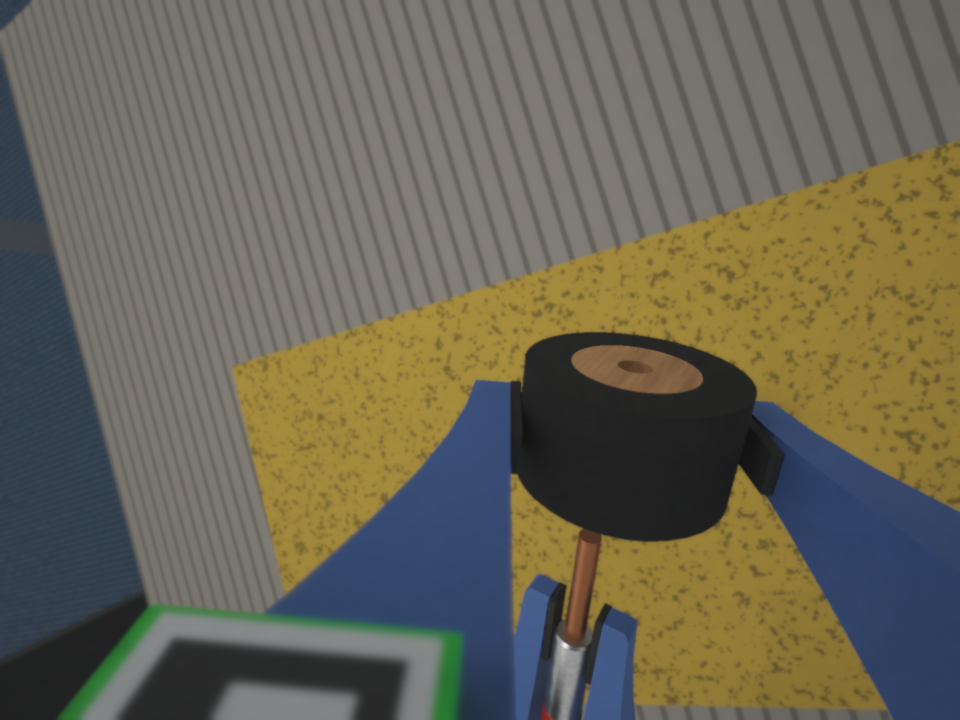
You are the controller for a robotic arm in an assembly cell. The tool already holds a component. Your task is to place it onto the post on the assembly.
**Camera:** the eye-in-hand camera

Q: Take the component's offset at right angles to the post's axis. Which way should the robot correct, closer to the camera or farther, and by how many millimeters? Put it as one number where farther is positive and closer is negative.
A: +17 mm
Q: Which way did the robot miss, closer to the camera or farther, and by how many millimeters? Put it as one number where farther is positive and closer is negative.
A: -17 mm
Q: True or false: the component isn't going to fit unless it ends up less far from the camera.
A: False
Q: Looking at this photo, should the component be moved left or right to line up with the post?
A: It should be moved left.
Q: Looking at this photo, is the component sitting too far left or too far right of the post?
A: It's sitting too far right.
